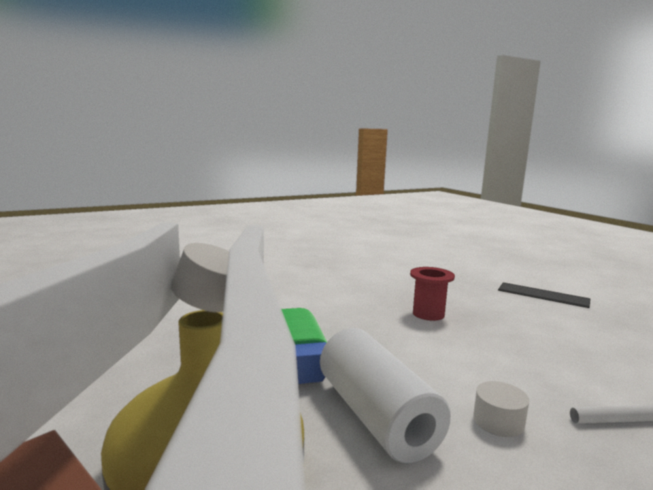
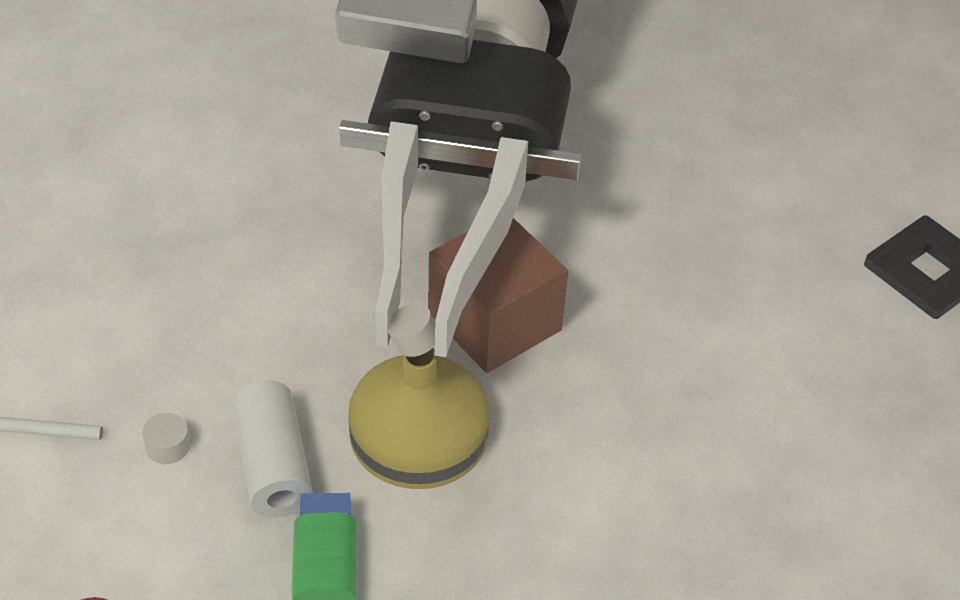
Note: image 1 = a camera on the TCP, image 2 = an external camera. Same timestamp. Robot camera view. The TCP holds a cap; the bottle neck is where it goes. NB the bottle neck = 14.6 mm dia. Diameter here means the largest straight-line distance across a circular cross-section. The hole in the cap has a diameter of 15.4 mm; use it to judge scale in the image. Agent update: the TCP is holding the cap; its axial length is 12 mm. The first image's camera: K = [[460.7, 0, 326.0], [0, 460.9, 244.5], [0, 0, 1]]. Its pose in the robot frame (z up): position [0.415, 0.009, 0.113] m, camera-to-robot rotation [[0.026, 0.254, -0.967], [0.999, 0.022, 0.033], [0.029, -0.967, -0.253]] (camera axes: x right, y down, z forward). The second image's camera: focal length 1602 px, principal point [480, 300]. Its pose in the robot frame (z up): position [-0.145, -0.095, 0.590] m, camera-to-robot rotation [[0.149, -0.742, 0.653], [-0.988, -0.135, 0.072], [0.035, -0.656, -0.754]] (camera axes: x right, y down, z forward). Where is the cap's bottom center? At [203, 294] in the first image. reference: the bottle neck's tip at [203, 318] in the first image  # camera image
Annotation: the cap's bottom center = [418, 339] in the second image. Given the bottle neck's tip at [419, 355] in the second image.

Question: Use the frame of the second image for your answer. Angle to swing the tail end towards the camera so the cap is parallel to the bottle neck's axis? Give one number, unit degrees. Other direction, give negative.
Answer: +6

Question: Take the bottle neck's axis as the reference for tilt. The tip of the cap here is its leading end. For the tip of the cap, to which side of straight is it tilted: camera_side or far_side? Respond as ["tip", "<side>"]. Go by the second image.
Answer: ["tip", "camera_side"]

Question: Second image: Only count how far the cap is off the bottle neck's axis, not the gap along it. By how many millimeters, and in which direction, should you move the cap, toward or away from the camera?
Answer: 1.8 mm toward the camera

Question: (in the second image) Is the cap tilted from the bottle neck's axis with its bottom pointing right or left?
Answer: Right

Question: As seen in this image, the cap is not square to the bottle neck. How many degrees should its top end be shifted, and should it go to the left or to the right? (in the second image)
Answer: 21 degrees, to the right
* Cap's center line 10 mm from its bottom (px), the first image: [214, 265]
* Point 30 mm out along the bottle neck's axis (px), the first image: [199, 222]
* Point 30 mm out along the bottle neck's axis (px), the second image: [420, 309]
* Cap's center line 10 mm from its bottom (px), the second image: [410, 323]
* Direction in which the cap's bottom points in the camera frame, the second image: [0.33, 0.68, 0.65]
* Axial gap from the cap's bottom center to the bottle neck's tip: 8.5 mm
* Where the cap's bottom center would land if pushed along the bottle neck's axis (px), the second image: [418, 352]
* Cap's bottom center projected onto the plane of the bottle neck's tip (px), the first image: [204, 320]
